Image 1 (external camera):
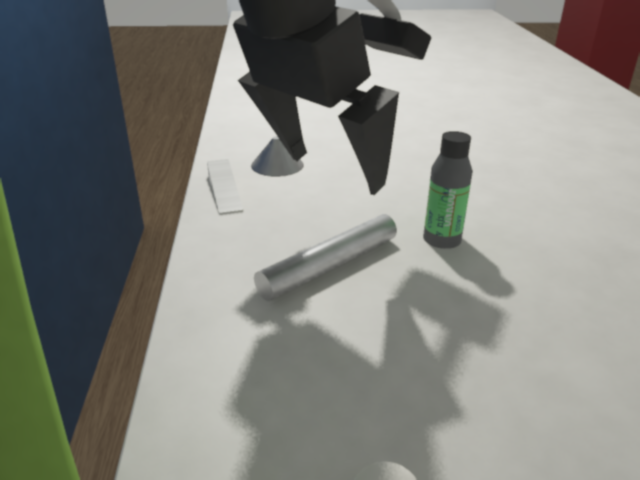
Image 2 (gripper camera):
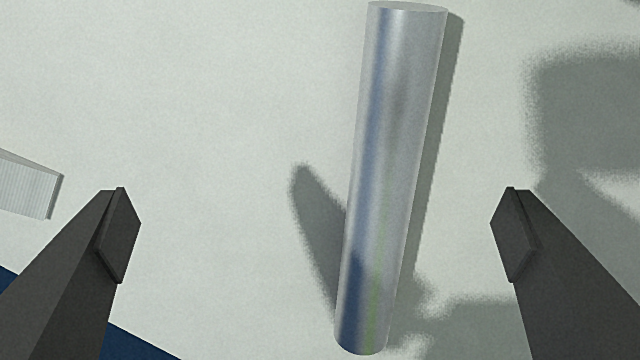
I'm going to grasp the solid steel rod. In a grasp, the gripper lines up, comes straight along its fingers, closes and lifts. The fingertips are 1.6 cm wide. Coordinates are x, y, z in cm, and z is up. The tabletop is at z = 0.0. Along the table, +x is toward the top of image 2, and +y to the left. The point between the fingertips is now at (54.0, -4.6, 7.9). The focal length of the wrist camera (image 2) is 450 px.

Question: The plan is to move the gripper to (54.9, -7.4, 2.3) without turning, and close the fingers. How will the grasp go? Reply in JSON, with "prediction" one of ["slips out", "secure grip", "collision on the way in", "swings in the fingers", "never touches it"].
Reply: {"prediction": "slips out"}

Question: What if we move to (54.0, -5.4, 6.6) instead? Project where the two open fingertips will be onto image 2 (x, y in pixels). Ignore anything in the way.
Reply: (177, 182) and (509, 182)

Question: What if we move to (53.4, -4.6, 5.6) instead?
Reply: (163, 183) and (467, 183)
